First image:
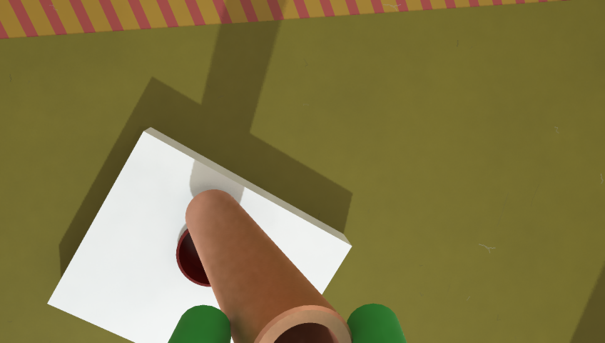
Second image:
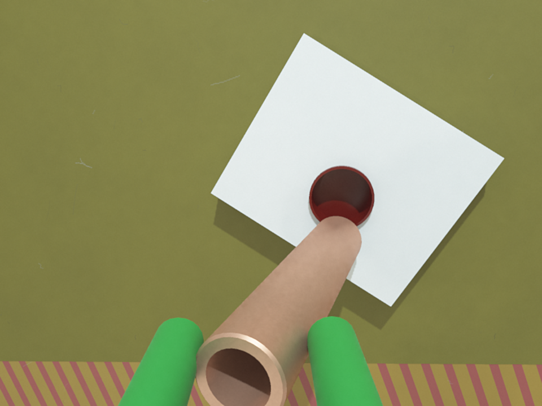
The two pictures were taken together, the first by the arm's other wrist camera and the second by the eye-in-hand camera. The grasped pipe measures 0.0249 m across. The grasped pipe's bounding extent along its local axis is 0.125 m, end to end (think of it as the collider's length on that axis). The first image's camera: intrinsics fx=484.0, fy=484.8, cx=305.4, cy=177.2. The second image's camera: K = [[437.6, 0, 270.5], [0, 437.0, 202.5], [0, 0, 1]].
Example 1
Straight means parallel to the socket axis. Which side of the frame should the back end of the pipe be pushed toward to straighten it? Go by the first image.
Left
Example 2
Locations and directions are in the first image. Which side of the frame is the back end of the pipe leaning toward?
Right
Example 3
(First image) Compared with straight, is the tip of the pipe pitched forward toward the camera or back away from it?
The tip is pitched back away from the camera.
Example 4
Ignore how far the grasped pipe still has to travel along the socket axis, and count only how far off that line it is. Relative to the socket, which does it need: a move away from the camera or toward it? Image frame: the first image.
away
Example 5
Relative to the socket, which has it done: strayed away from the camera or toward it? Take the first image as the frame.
toward
